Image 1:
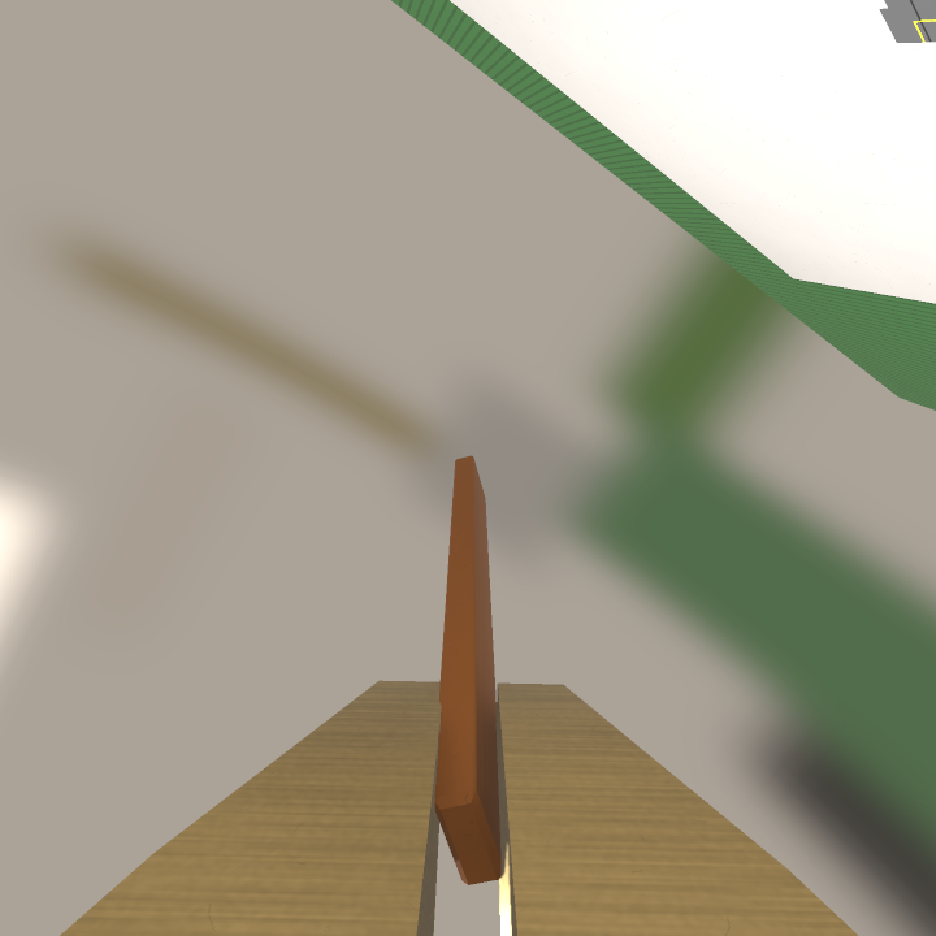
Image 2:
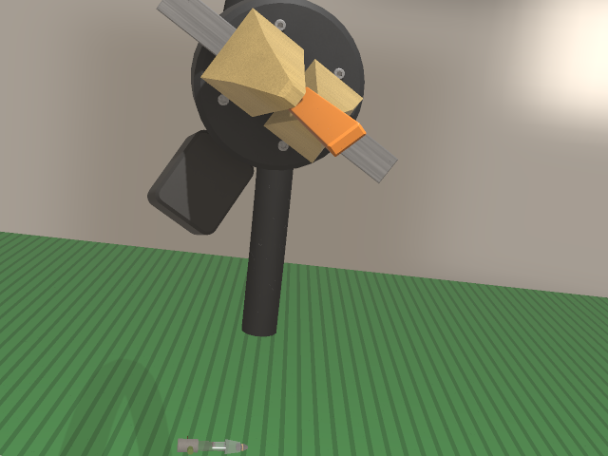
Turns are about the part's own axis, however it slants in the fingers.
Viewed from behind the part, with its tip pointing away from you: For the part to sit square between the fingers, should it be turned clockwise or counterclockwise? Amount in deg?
16° clockwise

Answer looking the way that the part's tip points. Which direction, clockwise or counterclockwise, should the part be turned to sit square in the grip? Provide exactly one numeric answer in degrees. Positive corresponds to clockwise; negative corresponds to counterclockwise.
16

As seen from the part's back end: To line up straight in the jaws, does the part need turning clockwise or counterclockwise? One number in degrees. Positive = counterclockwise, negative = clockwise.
-16
